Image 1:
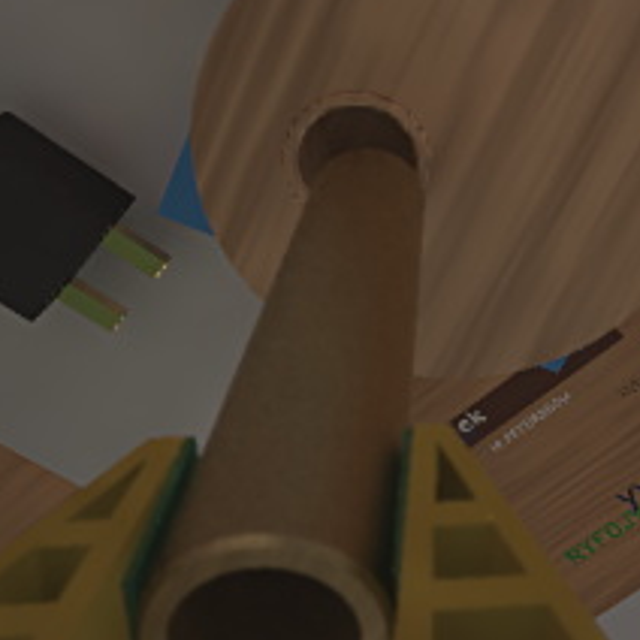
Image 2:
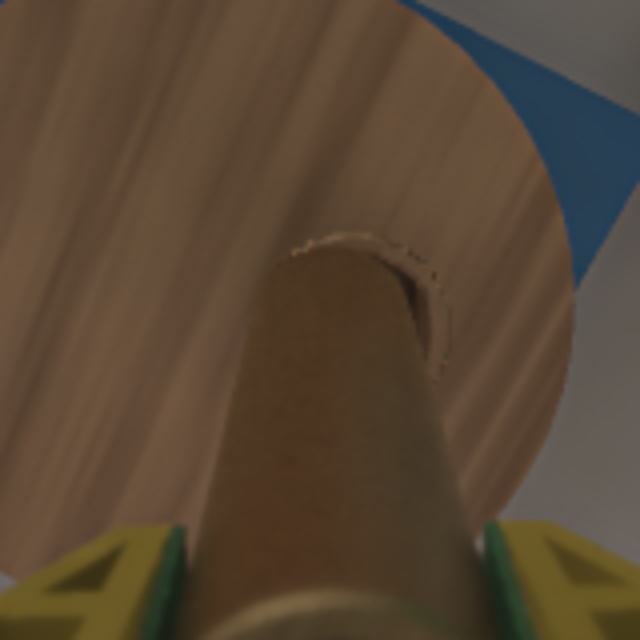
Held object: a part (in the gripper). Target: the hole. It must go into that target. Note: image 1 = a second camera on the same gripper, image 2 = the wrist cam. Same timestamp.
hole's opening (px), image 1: (356, 163)
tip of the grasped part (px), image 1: (368, 201)
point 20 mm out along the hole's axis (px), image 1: (342, 201)
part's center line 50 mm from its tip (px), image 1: (335, 340)
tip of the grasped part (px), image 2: (331, 323)
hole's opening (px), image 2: (352, 334)
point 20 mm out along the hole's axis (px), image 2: (358, 375)
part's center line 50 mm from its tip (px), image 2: (333, 456)
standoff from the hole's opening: 9.7 mm
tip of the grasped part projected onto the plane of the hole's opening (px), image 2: (329, 306)
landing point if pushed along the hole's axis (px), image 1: (373, 183)

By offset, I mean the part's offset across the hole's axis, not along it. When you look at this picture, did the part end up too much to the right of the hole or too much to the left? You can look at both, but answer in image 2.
left

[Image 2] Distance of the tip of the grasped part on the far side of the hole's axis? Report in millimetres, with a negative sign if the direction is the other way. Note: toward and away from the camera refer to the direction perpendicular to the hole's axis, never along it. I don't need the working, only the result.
-5.4

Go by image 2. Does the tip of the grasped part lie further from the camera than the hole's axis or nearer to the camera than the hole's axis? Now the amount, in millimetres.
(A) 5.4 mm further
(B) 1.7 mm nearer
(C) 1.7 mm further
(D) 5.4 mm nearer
D
